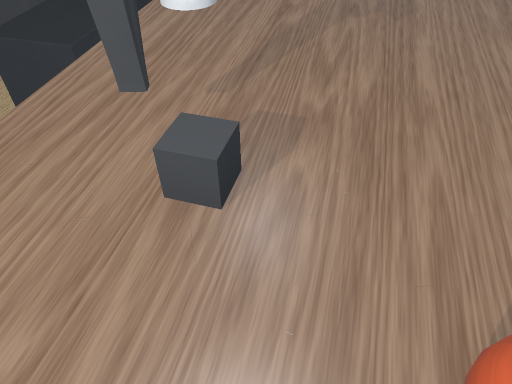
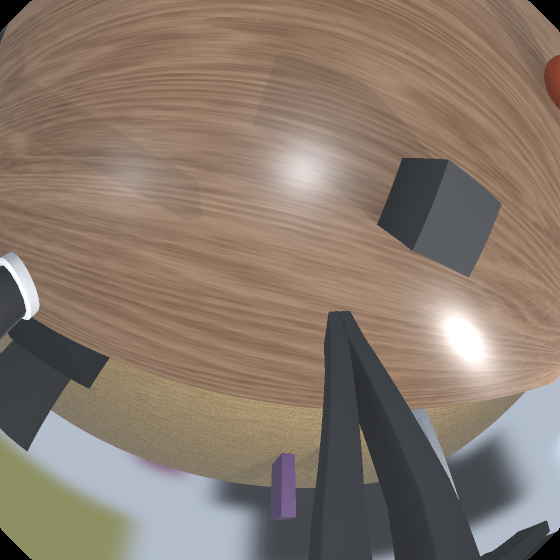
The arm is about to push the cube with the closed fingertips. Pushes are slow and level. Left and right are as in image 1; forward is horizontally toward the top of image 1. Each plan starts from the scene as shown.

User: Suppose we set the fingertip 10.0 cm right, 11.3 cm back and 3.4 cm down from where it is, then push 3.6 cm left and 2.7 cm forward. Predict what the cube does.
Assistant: It slides, and turns clockwise by about 20° (seen from above).

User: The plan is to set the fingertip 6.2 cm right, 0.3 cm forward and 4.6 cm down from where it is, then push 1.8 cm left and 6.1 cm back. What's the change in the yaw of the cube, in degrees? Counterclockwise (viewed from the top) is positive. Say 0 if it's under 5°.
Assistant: 35

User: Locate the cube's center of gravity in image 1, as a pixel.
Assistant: (201, 160)

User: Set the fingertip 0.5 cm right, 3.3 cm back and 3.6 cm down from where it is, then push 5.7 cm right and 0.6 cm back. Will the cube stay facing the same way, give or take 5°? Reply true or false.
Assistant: false

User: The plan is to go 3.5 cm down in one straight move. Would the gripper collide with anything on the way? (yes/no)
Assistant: no

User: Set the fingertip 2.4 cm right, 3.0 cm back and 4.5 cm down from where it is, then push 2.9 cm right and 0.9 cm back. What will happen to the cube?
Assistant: It slides, and turns clockwise by about 30° (seen from above).

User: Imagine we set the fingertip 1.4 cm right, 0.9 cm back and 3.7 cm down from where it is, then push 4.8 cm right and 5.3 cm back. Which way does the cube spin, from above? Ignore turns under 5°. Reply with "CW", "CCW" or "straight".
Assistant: CW

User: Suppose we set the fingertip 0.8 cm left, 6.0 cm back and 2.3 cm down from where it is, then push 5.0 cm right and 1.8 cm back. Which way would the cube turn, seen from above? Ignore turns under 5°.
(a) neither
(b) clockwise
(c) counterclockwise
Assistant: c

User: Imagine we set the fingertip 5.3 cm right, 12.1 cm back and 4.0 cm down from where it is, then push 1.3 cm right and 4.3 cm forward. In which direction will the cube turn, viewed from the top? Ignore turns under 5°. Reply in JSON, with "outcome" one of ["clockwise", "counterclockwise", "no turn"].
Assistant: {"outcome": "counterclockwise"}

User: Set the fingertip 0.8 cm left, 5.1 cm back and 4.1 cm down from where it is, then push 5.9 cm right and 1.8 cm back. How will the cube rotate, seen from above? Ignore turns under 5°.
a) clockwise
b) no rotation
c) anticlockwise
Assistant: c

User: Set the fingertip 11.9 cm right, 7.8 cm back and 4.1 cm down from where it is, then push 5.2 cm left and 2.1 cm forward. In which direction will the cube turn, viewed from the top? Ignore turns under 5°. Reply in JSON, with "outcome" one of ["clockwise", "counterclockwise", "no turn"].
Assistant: {"outcome": "counterclockwise"}

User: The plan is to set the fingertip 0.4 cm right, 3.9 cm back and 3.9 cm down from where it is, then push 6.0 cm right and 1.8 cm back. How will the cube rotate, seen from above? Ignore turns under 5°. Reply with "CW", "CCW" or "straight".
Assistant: CW
